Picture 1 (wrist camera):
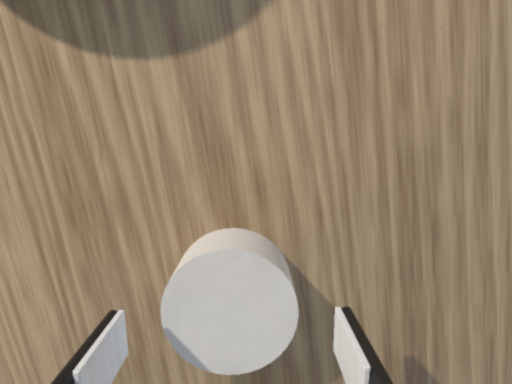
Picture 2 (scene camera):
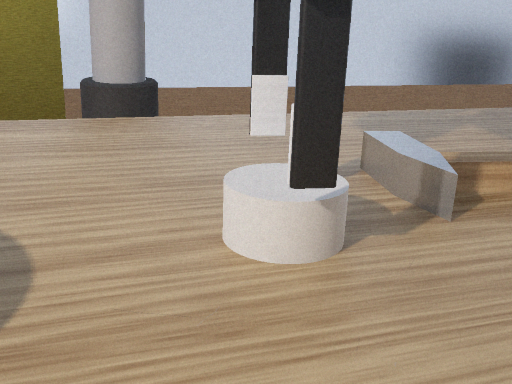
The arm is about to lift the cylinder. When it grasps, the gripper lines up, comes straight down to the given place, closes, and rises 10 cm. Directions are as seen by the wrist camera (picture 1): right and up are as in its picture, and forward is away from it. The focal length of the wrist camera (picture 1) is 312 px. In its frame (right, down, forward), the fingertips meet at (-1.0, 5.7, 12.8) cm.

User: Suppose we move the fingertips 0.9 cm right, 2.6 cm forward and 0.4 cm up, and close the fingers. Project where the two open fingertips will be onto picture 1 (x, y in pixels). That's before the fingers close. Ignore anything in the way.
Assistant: (167, 299) and (339, 296)

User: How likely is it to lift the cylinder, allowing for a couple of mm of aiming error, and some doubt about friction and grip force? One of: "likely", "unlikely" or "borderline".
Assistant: borderline

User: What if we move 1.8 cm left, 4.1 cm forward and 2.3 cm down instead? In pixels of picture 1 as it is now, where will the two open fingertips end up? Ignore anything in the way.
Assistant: (125, 339) and (282, 337)
